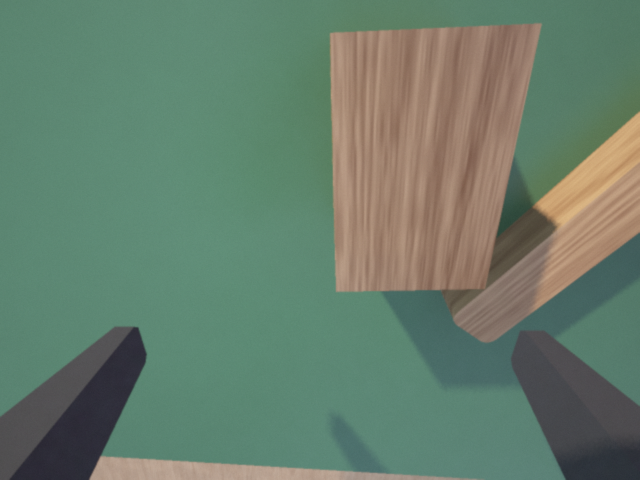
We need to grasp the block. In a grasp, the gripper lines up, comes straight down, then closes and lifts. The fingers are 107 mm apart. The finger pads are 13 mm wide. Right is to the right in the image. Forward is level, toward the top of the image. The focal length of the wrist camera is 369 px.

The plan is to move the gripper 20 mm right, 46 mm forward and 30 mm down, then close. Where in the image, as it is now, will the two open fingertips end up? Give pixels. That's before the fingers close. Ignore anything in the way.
[217, 157] and [577, 157]

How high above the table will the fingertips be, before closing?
24 mm

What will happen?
It's held firmly, and lifts cleanly.
